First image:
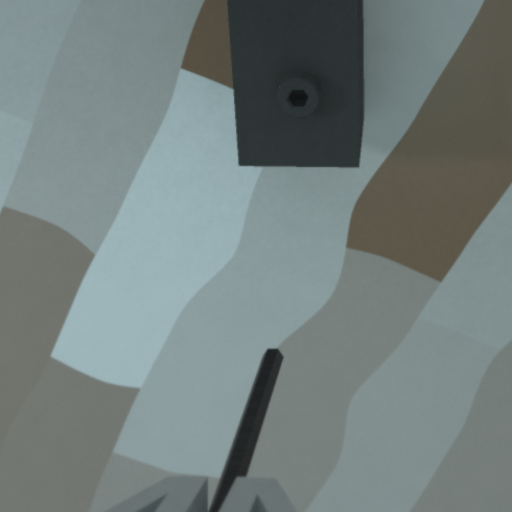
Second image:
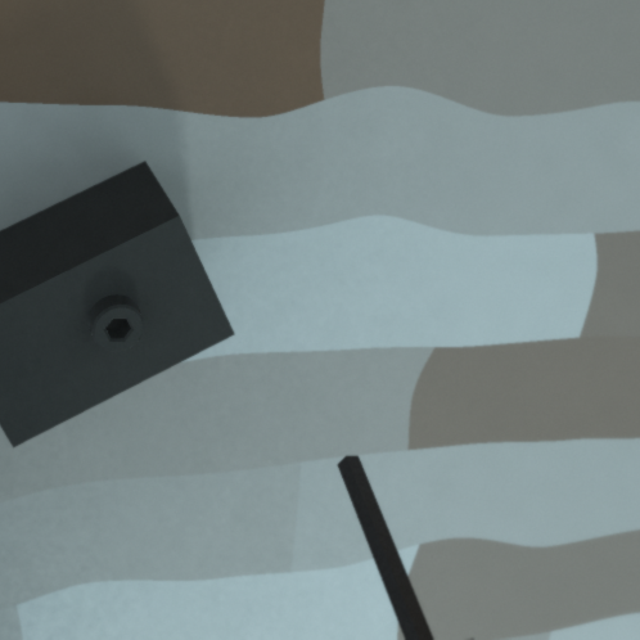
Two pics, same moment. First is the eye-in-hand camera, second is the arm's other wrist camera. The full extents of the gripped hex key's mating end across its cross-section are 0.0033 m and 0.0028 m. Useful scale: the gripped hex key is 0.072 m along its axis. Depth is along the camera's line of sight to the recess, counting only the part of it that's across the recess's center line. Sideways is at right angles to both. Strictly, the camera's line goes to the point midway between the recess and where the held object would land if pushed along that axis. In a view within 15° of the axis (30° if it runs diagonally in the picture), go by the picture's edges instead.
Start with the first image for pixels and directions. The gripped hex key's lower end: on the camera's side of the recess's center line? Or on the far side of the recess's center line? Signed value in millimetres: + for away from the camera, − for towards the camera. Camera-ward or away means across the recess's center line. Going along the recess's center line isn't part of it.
18.4

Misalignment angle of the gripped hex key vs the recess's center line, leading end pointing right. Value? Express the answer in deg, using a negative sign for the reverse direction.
4.0

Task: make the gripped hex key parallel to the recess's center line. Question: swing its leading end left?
yes

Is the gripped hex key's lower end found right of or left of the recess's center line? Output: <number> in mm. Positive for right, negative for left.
4.9

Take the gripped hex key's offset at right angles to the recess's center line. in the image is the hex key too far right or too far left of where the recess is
too far right

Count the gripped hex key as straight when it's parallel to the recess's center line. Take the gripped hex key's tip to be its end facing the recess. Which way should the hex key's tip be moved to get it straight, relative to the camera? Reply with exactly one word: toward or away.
toward
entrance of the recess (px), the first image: (298, 98)
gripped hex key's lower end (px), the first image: (273, 356)
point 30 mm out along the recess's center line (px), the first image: (282, 167)
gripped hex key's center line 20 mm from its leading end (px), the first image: (250, 426)
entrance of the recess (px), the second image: (118, 329)
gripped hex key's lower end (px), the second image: (349, 464)
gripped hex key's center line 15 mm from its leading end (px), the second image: (382, 546)
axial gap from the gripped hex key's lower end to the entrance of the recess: 57.3 mm
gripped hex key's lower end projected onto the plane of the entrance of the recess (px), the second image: (225, 271)
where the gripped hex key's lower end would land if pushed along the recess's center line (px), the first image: (305, 187)

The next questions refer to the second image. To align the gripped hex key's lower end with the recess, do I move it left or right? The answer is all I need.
left

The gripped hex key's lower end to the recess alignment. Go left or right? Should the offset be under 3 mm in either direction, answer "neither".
left

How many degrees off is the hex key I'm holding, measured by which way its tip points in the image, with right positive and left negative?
7.1°
